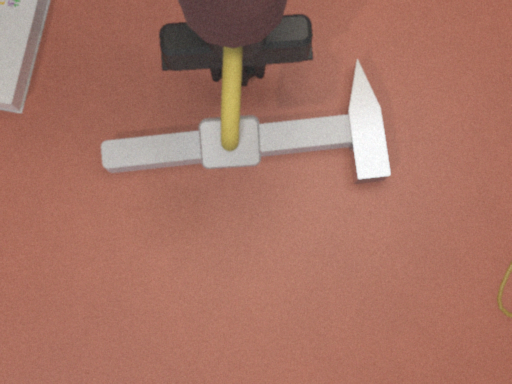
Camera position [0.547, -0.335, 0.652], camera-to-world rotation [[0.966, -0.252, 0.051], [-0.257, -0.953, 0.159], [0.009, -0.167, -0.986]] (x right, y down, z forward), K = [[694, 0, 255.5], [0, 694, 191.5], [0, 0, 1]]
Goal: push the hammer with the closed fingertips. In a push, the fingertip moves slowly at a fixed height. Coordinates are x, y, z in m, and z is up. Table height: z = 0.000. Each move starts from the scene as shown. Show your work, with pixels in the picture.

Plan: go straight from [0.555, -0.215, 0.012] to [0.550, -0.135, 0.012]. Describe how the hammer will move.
Center of mass: [348, 133]
Path: [225, 181] to [199, 104]
Looking along the push, its line passes 0.125 m left of the center of mass.
Pushing on the left turns it clockwise.
Answer: It slides, and turns clockwise by about 25° (seen from above).

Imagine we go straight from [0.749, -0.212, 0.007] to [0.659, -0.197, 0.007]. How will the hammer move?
Center of mass: [348, 133]
Path: [420, 128] to [326, 137]
The line of the push goes through the center of mass.
That leaves almost no lever to turn it.
Answer: It slides along with almost no turn.

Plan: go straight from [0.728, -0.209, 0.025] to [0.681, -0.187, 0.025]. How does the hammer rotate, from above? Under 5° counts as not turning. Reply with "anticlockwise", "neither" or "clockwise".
Center of mass: [348, 133]
Path: [403, 126] to [348, 117]
Looking along the push, its line passes 0.013 m right of the center of mass.
Pushing on the right turns it counterclockwise.
Answer: anticlockwise
